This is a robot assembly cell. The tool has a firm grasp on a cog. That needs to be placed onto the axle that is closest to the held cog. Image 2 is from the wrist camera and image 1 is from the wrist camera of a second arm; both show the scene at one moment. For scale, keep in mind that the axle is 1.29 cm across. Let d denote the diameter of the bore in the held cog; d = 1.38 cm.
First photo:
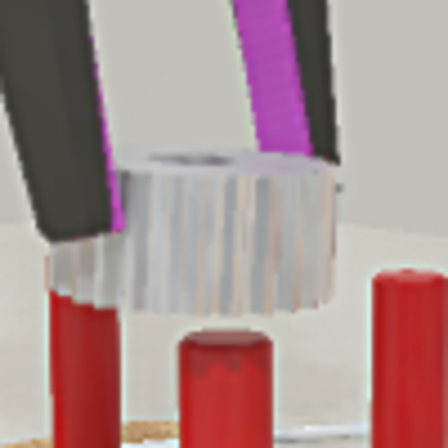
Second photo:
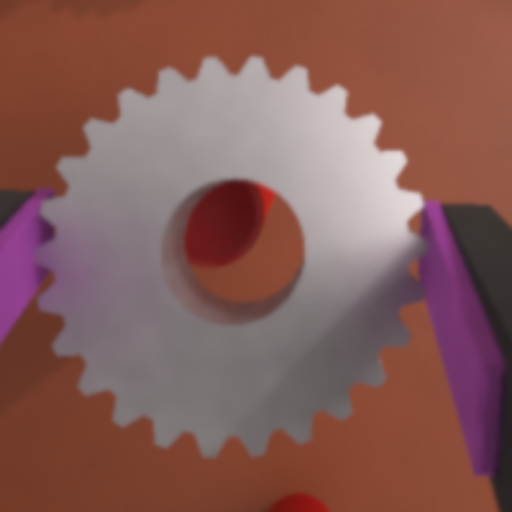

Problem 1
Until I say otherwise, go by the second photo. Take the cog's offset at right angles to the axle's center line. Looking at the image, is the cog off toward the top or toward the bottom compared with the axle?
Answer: It's off toward the bottom of the image.

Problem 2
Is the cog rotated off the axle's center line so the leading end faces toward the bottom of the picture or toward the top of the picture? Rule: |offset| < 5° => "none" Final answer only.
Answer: none

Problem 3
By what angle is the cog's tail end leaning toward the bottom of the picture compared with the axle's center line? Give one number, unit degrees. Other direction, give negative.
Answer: -3

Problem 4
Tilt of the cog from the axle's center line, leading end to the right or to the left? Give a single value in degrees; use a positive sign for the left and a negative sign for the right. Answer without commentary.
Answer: -1

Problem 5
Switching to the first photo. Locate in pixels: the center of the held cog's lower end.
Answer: [190, 289]

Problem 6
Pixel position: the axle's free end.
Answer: [225, 336]

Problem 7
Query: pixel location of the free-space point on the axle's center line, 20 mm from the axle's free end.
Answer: [225, 187]

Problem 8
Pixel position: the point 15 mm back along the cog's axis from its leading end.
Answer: [195, 176]

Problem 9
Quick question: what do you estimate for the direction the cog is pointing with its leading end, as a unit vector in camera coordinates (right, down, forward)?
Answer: [-0.08, 0.97, 0.22]

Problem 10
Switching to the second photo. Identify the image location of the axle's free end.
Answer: [210, 214]

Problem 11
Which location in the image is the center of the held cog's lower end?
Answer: [245, 238]

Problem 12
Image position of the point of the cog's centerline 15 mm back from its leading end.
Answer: [235, 249]

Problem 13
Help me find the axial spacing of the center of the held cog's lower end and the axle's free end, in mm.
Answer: 6.7 mm

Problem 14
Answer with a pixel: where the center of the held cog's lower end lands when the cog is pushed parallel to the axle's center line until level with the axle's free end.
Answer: [248, 232]

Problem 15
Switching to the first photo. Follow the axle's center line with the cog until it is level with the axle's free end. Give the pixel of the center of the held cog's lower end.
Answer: [191, 339]
